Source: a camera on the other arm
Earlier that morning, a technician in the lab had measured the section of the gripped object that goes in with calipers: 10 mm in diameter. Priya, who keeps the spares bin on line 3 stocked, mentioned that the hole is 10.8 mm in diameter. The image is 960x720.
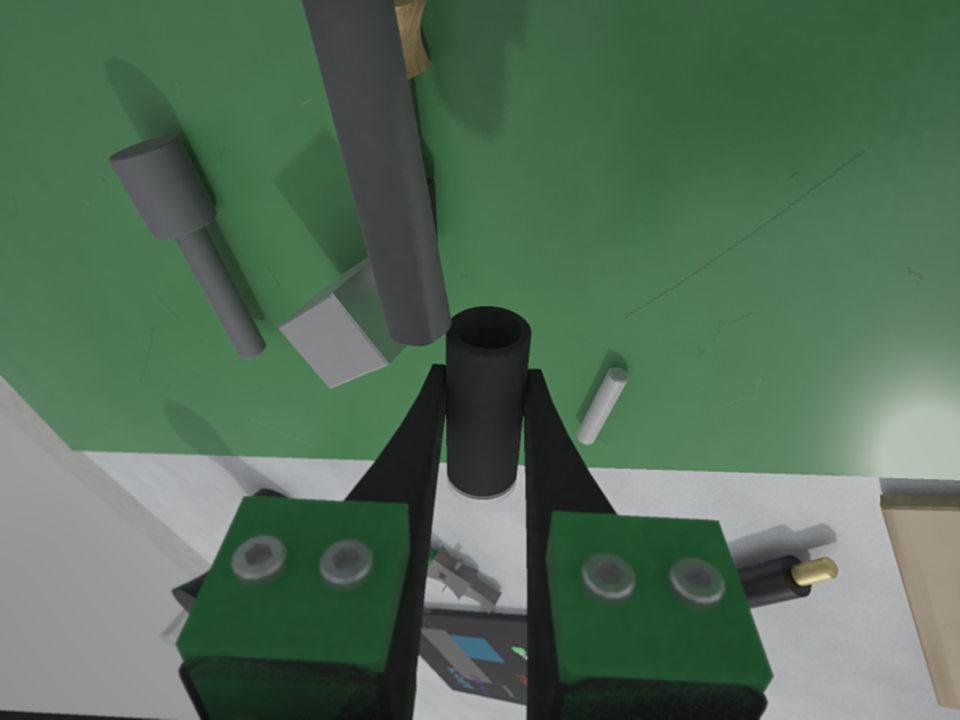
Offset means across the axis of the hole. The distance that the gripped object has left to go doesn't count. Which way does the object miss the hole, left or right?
left
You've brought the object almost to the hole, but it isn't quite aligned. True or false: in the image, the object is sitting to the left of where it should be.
True
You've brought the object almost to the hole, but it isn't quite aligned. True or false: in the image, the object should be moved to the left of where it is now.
False
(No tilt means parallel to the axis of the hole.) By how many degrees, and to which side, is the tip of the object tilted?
8° to the right
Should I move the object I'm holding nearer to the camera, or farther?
I should move it farther.
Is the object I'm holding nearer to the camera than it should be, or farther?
It's nearer than it should be.
